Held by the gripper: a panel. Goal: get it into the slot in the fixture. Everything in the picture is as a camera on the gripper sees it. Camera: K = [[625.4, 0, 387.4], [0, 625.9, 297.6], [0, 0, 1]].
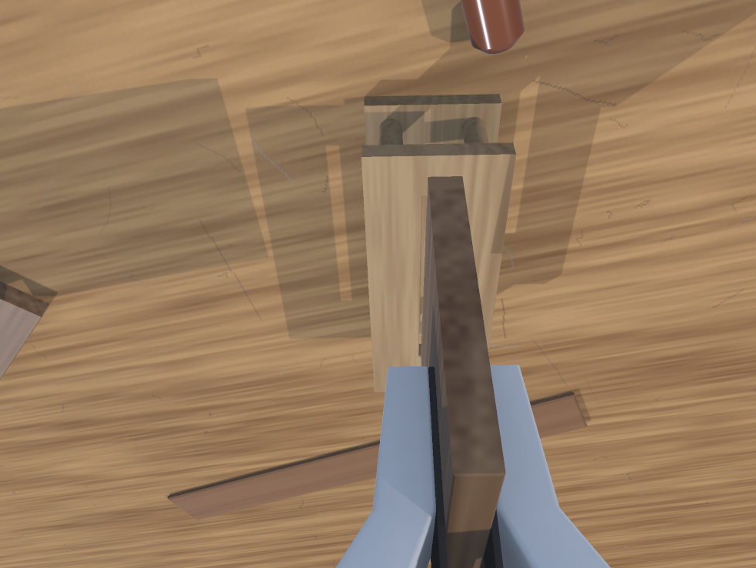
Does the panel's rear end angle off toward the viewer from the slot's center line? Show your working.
Leading end at [438, 279]
30 mm back along its center line: [451, 424]
If it were straight, that would be at [450, 417]
The difference has a component of 7.5 px away from the viewer
At about 3.88 px/mm, that's 7.5 / 3.88 = 1.9 mm
Its rear end leans asin(1.9 / 30) = 4° that way, so its leading end points toward the viewer
=> no

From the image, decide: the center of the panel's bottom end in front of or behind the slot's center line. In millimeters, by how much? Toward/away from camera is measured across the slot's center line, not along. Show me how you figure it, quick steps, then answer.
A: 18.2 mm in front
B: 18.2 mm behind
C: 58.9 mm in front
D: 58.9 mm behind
Leading end at [438, 279], slot at [436, 285]
Gap along the axis ≈ 17.7 mm
Pushed straight in, it lands at [433, 220]
Its miss has a component of 65.4 px toward the viewer
Scale that way ≈ 3.59 px/mm
Offset = 65.4 / 3.59 = 18.2 mm
=> A

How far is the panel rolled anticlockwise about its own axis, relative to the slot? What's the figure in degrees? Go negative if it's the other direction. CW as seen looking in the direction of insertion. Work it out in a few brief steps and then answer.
Across its leading end, its midline runs from [423, 279] to [453, 279]
Matched to the slot, that would run from [423, 279] to [453, 279]
So it's rolled about 0°
=> 0
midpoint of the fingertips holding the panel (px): [449, 400]
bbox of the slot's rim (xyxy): [418, 195, 459, 356]
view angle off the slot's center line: 43 degrees
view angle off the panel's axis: 46 degrees
